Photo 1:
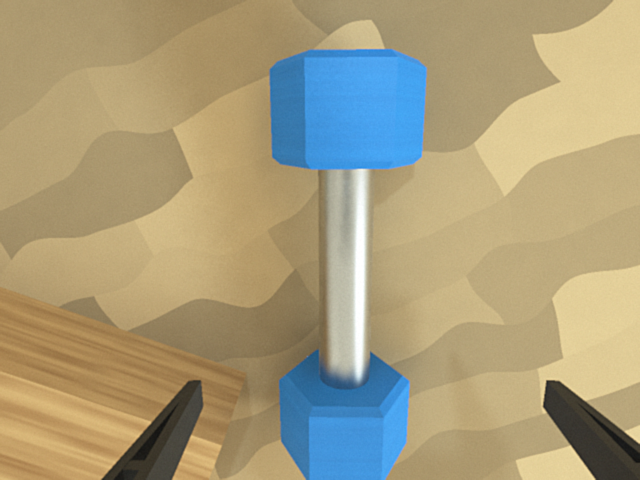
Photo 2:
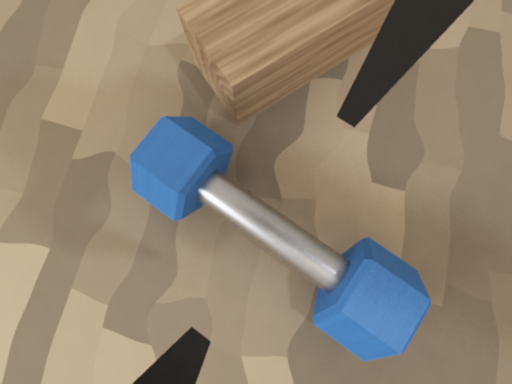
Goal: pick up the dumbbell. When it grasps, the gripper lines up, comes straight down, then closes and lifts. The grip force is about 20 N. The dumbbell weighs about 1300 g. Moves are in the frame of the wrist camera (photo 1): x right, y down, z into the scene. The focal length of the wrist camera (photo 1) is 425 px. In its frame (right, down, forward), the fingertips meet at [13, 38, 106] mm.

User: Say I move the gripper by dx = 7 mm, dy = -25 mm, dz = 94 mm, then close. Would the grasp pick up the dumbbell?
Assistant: Yes.

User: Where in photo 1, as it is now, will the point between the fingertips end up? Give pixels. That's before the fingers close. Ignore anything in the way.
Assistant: [361, 268]

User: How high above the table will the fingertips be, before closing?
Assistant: 19 mm
